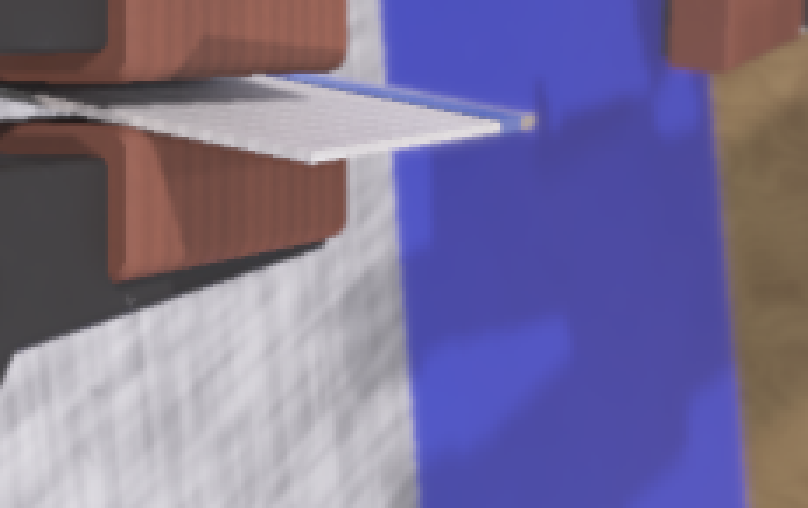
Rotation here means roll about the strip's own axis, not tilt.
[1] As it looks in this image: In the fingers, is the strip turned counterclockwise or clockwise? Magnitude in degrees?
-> clockwise, 10°
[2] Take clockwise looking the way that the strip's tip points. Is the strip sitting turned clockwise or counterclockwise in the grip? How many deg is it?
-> clockwise, 10°
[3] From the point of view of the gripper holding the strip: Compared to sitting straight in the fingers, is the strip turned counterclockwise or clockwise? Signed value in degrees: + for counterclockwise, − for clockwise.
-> -10
